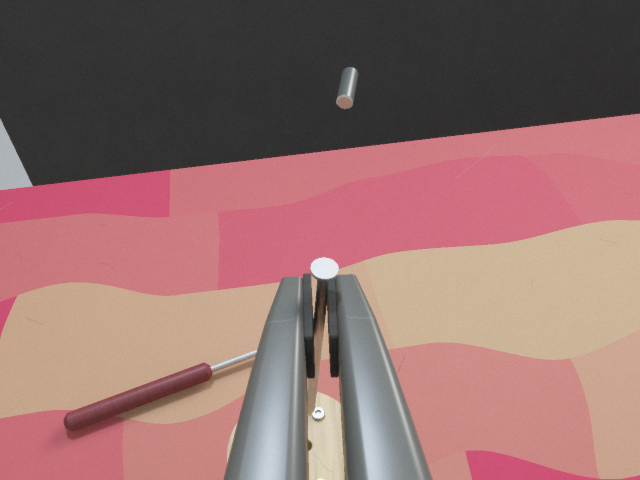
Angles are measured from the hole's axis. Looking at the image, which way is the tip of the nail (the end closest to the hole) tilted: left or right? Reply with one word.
left
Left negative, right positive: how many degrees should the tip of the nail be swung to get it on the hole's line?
5°
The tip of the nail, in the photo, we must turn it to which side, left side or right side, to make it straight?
right
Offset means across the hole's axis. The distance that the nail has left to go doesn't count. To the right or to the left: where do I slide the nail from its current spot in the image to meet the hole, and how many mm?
To the left, 2 mm
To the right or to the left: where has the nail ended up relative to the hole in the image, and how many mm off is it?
To the right, 2 mm
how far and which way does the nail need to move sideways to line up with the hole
2 mm left
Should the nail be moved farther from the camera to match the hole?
Yes
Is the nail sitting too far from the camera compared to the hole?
No
